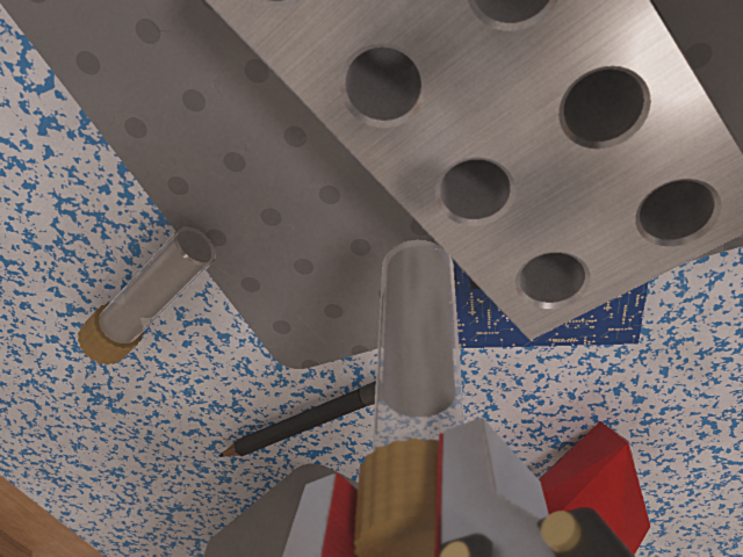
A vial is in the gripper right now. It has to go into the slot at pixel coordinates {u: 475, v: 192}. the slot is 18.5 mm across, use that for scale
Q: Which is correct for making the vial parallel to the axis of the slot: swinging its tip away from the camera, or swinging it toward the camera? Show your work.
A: If it were straight, the vial would be seen about 37° from end-on
It's seen about 40° from end-on
Its rear end leans 40 - 37 = 3° away from the camera, so its tip points toward the camera
Answer: away

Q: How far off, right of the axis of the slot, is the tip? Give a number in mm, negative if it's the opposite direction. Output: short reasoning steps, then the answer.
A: Tip at [417, 265], slot at [475, 192]
Gap along the axis ≈ 19.0 mm
Pushed straight in, it lands at [420, 223]
Its miss has a component of 54.3 px left
Scale that way ≈ 3.74 px/mm
Offset = 54.3 / 3.74 = 14.5 mm
Answer: -14.5

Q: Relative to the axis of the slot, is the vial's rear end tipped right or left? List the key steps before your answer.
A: Tip at [417, 265]
50 mm back along its center line: [418, 427]
If it were straight, that would be at [406, 421]
The difference has a component of 11.8 px right
At about 5.11 px/mm, that's 11.8 / 5.11 = 2.3 mm
Its rear end leans asin(2.3 / 50) = 3° that way, so its tip points left
Answer: right

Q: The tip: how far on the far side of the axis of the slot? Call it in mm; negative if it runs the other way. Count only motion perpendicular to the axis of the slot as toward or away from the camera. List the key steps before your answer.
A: Tip at [417, 265], slot at [475, 192]
Gap along the axis ≈ 19.0 mm
Pushed straight in, it lands at [420, 223]
Its miss has a component of 30.9 px away from the camera
Scale that way ≈ 3.15 px/mm
Offset = 30.9 / 3.15 = 9.8 mm
Answer: +9.8
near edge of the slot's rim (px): [476, 161]
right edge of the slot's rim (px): [510, 192]
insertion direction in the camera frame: [0.09, -0.62, 0.78]
